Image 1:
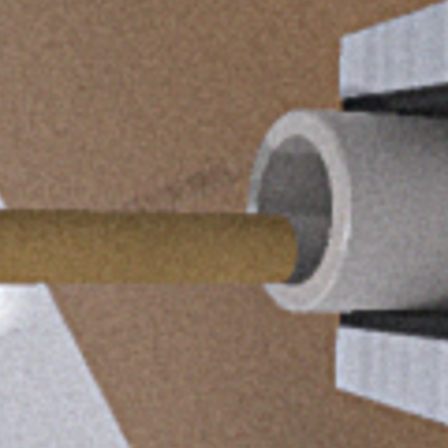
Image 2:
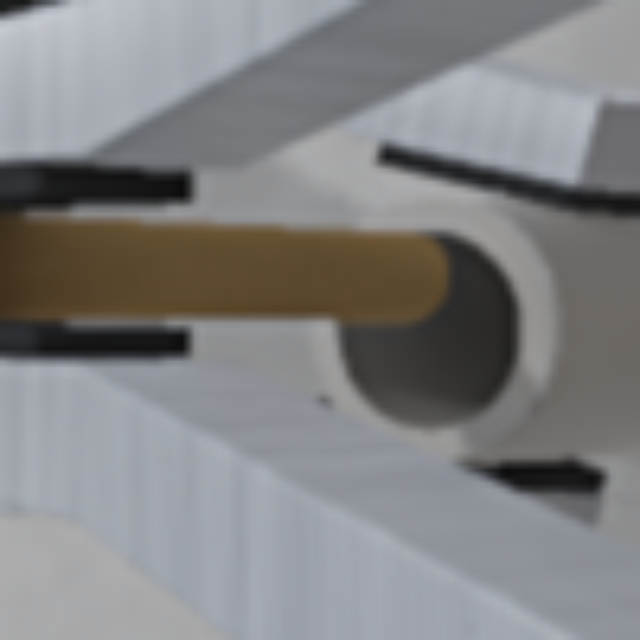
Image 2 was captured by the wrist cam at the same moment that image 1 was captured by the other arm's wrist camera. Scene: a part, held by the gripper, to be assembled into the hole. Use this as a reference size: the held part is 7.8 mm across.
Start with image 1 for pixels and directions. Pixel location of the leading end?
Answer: (279, 248)
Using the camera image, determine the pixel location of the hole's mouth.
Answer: (292, 210)
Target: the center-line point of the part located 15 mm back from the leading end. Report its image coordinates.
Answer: (157, 247)
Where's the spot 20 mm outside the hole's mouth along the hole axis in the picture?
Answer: (130, 207)
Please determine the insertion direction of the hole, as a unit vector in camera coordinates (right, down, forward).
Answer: [0.93, 0.01, 0.38]
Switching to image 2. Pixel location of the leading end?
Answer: (406, 276)
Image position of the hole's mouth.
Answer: (425, 330)
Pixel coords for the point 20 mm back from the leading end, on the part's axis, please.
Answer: (249, 272)
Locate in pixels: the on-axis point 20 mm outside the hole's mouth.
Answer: (271, 329)
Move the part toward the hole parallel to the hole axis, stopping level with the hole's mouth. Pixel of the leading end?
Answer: (424, 277)
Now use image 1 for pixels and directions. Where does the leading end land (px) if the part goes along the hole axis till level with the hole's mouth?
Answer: (297, 248)
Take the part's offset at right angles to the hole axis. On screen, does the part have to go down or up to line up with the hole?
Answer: Up
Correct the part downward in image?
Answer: No
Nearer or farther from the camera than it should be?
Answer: nearer
